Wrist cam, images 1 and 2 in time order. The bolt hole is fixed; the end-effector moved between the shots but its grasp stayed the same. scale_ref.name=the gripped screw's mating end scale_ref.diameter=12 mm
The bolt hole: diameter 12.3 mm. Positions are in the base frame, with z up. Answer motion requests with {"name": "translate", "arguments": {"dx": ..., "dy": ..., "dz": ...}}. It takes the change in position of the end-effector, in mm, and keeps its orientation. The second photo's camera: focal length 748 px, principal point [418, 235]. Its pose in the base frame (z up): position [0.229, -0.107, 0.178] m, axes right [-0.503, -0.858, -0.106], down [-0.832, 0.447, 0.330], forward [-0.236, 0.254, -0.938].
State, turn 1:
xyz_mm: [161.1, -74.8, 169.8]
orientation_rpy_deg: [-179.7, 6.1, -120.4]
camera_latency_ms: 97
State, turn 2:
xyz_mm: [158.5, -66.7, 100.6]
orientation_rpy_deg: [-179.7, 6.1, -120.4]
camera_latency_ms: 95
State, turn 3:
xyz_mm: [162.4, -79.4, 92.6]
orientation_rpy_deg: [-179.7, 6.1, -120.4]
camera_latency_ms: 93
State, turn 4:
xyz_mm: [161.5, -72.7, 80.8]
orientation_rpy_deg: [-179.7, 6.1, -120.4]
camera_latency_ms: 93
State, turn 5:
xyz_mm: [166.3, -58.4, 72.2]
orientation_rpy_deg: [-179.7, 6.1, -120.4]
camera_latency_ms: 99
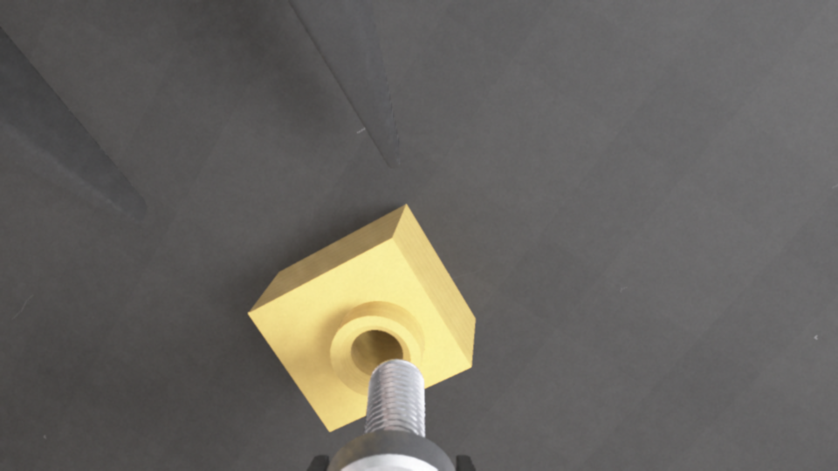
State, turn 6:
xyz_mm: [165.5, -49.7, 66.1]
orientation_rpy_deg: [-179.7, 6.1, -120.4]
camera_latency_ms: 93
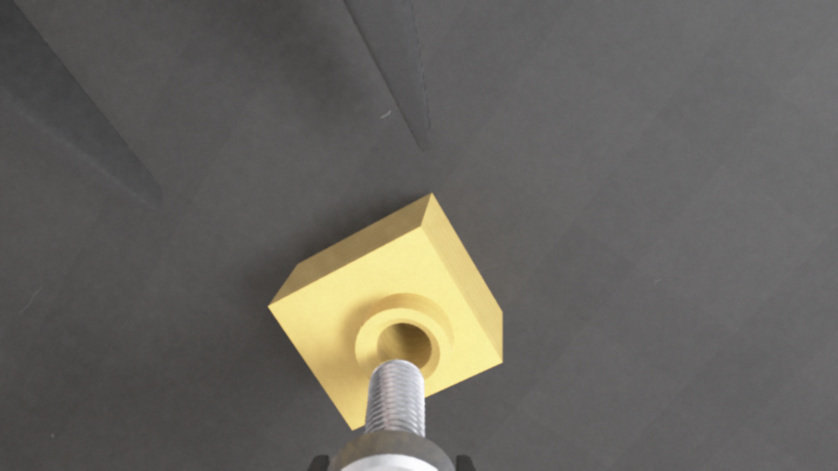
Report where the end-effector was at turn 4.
[161.5, -72.7, 80.8]
